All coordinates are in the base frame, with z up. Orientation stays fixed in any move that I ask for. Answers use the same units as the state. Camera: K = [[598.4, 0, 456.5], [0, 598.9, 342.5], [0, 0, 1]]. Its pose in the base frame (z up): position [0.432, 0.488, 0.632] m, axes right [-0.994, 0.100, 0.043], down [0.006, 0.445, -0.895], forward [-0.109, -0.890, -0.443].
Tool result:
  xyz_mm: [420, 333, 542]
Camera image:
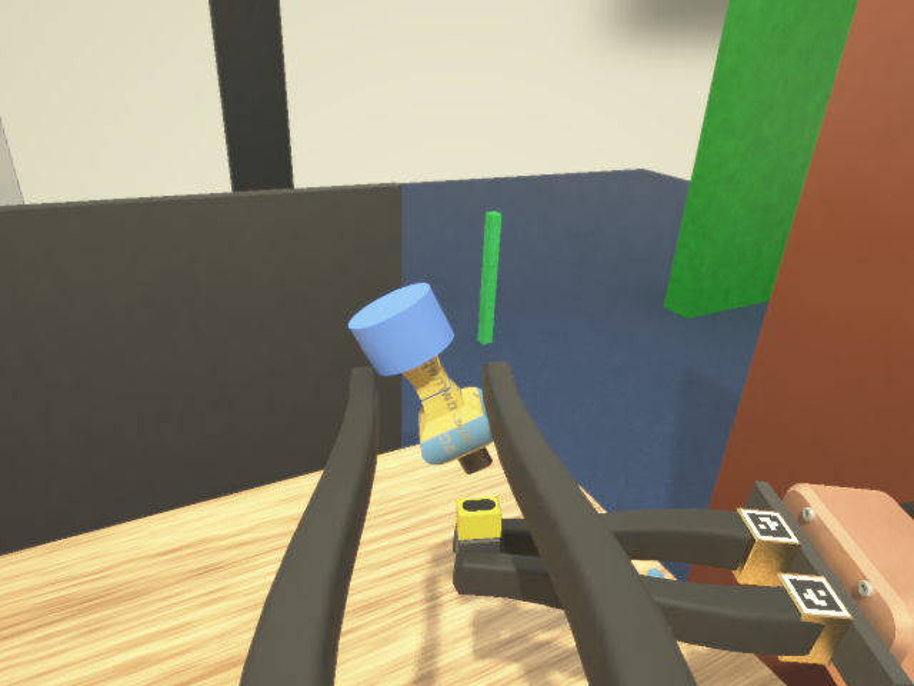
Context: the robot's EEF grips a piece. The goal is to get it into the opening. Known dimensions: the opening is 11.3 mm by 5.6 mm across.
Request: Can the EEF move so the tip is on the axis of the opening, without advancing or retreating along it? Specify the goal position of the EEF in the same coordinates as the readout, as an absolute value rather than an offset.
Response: [420, 335, 542]
